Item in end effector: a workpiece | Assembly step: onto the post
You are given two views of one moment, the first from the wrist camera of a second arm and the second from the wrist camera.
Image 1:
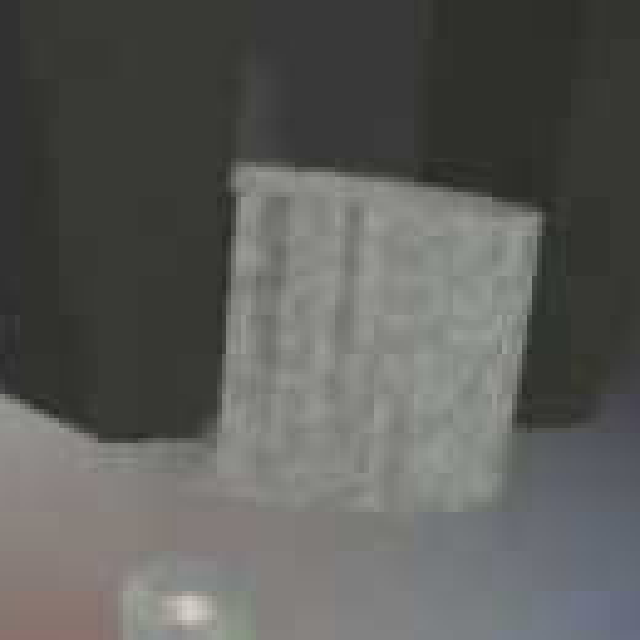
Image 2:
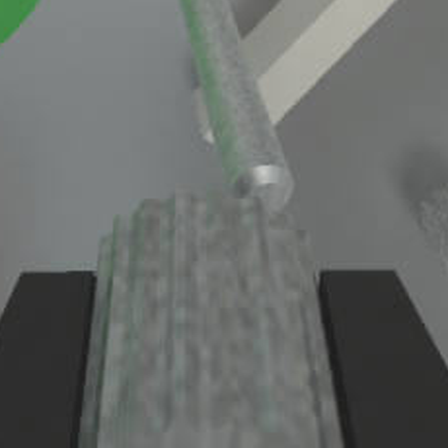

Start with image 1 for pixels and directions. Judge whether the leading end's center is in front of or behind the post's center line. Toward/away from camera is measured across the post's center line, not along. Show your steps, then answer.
Image 1: leading end at (316, 466), post at (185, 575)
Image 2: leading end at (205, 259), post at (264, 201)
Let g be the gap along the axis, d the offset away from image 1's camera, and s the offset to the right in image 1
s ≈ 8.1 mm
In image 1 it looks 6.3 mm out along the axis: 0.9 g + 0.43 d - 0.02 s = 6.3
In image 2 it looks -7.7 mm across the axis (right is positive): -0.71 d - 0.71 s = -7.7
Solving: g = 5.9 mm, d = 2.7 mm
Final answer: behind
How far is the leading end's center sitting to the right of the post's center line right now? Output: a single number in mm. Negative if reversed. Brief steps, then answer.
Leading end at (316, 466), post at (185, 575)
Gap along the axis ≈ 5.8 mm
Pushed straight on, it lands at (316, 555)
Its miss has a component of 131.0 px to the right
Scale that way ≈ 16.22 px/mm
Offset = 131.0 / 16.22 = 8.1 mm
Final answer: 8.1
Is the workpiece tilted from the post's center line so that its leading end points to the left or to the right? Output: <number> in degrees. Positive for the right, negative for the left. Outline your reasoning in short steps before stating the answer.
Leading end at (316, 466)
10 mm back along its center line: (334, 296)
If it were straight, that would be at (318, 302)
The difference has a component of 17.9 px to the right
At about 17.25 px/mm, that's 17.9 / 17.25 = 1.0 mm
Its tail end leans asin(1.0 / 10) = 6° that way, so its leading end points to the left
Final answer: -6
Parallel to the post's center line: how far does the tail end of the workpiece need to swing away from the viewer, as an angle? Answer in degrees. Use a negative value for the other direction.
-10
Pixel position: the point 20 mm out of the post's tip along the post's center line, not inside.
(173, 242)
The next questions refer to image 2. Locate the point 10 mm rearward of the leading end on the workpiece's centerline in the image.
(208, 393)
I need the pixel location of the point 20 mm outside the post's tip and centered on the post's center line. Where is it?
(337, 441)
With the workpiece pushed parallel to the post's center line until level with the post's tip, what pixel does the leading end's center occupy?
(194, 203)
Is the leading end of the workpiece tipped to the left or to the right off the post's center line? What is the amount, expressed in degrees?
right, 11 degrees
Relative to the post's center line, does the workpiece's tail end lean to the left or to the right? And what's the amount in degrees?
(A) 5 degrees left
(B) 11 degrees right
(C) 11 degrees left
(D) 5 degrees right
C
